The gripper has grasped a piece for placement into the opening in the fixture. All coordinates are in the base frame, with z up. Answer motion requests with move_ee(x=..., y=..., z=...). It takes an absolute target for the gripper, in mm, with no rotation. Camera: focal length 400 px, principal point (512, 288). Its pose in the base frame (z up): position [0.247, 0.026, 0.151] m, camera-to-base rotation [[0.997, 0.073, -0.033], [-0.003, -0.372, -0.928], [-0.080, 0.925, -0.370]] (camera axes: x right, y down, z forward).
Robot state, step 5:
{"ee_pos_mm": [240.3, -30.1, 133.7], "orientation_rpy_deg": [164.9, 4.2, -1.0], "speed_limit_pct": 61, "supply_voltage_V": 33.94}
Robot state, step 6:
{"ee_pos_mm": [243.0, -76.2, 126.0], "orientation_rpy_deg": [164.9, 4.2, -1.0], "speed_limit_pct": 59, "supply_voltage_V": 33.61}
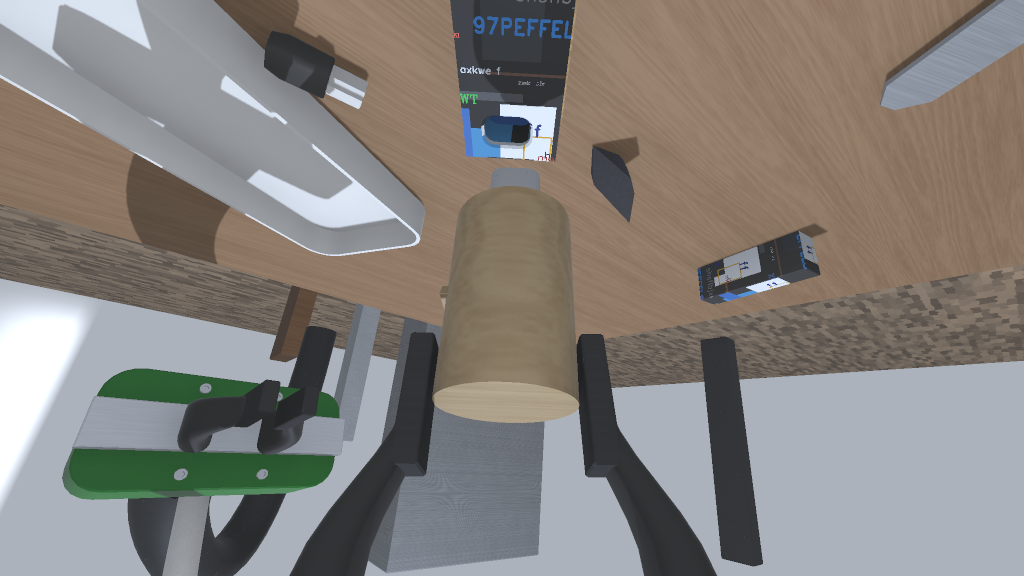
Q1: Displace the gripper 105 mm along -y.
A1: move_ee(x=243.0, y=-181.2, z=126.0)
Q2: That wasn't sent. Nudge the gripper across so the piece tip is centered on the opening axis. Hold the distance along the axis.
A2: move_ee(x=237.9, y=-76.5, z=126.1)
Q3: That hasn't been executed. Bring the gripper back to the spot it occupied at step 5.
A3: move_ee(x=240.3, y=-30.1, z=133.7)
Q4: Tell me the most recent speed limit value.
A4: 59%
